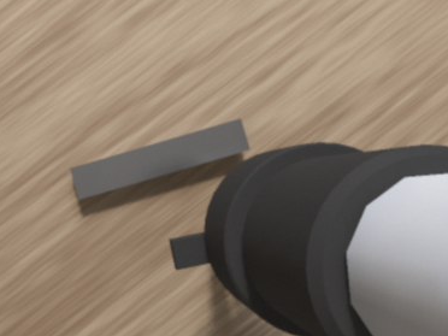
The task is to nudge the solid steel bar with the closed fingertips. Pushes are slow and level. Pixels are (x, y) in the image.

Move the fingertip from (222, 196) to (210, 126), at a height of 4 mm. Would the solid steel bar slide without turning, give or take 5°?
No
